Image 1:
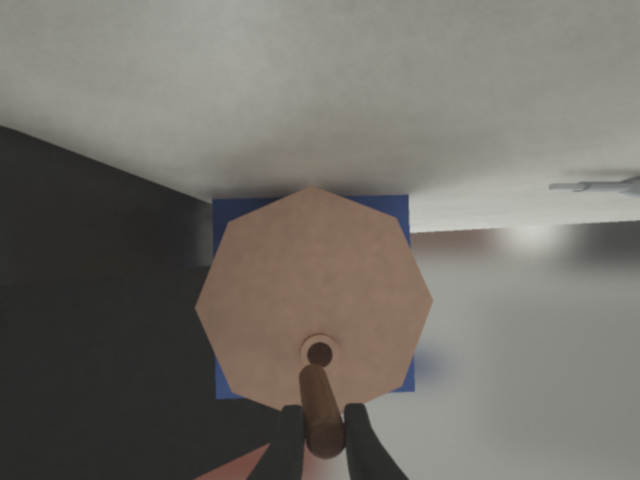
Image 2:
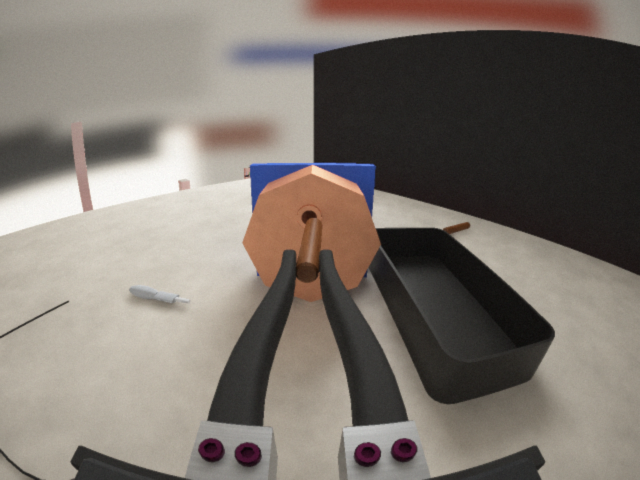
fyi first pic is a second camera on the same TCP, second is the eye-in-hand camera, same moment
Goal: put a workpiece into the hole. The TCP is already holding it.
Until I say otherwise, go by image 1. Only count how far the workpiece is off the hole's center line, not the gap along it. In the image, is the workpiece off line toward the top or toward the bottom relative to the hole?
Toward the bottom

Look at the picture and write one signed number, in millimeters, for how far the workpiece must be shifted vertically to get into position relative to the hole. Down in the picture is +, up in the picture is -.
-3.6 mm

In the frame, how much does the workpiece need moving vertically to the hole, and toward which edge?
3.6 mm, toward the top edge

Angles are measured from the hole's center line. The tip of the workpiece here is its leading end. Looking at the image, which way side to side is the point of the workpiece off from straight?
Left

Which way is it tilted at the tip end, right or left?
left

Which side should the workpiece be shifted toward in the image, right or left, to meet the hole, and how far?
Right, 3.9 mm

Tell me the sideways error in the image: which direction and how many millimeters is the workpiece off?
Left, 3.9 mm
